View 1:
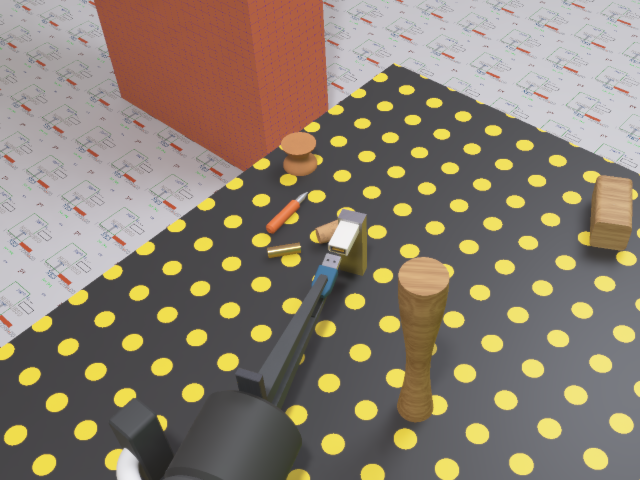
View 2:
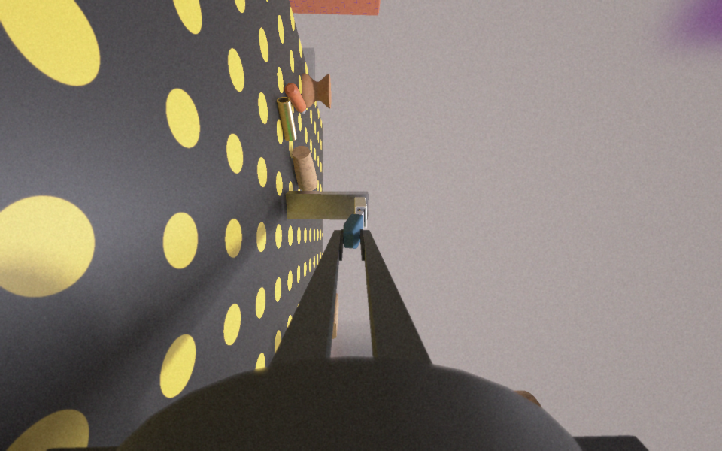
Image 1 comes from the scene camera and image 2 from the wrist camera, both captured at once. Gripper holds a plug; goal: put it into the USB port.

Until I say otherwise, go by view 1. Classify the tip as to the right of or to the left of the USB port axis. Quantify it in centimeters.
0.04 cm left

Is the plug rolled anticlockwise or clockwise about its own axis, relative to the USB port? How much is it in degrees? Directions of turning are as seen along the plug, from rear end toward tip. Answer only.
0.0°

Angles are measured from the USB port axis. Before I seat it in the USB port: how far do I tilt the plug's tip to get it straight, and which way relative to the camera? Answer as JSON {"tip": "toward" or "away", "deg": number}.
{"tip": "away", "deg": 11.3}

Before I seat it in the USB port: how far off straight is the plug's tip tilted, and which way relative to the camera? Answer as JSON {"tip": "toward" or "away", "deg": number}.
{"tip": "toward", "deg": 11.3}

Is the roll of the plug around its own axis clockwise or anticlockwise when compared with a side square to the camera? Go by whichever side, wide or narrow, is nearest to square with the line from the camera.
anticlockwise

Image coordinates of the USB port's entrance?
[337, 250]

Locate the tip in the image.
[334, 256]

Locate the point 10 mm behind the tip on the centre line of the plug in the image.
[329, 266]

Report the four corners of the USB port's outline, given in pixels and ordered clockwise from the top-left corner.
[330, 245], [345, 249], [345, 254], [330, 250]

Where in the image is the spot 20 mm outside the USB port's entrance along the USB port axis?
[328, 268]

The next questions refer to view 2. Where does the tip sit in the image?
[360, 219]

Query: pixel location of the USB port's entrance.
[360, 217]

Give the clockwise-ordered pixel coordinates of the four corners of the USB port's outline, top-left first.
[357, 208], [364, 208], [364, 226], [356, 226]

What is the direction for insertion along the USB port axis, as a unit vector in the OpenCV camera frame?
[-0.03, -0.32, 0.95]

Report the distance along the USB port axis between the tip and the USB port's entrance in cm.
0.67 cm

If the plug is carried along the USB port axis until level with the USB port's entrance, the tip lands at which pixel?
[360, 216]

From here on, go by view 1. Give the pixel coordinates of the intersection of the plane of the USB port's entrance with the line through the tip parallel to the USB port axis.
[337, 250]
